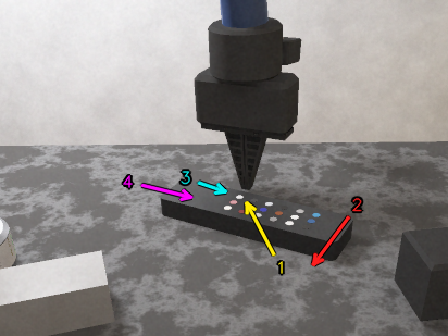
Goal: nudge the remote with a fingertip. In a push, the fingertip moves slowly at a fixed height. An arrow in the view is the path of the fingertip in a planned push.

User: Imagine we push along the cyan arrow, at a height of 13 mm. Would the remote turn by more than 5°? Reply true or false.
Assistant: false
